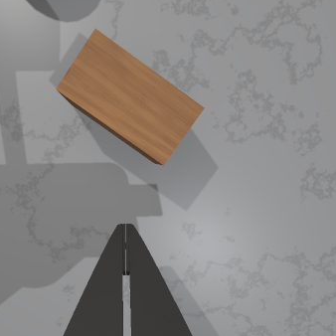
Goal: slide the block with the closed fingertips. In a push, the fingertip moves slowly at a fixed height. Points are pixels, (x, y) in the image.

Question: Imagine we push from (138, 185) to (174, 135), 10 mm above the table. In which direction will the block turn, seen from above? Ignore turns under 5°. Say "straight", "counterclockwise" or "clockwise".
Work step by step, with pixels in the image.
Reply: In the image, it goes mostly up.
The center of mass is at (129, 106).
The push's line passes right of the center of mass.
Pushing up, right of the center of mass, turns it counterclockwise.
Answer: counterclockwise
